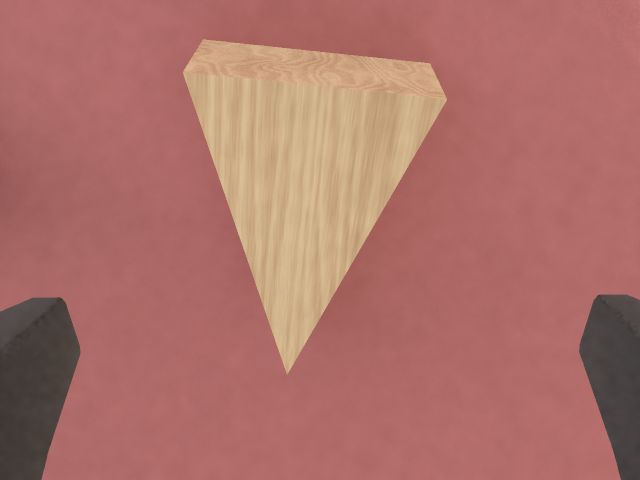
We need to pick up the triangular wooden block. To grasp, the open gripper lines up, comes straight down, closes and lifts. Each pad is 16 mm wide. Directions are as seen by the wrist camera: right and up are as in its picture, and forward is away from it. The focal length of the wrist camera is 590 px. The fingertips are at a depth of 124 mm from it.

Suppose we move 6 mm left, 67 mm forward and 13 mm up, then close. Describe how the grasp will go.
The fingers miss it, and close on air.

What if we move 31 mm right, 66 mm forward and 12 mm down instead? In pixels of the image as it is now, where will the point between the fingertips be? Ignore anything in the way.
(421, 332)

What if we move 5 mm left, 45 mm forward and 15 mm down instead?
(308, 354)

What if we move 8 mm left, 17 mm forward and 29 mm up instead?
(295, 192)

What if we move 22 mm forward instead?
(327, 311)

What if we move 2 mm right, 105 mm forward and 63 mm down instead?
(328, 446)

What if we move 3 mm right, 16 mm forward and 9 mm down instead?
(339, 354)

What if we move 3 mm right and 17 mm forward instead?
(338, 313)

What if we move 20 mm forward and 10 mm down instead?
(327, 353)
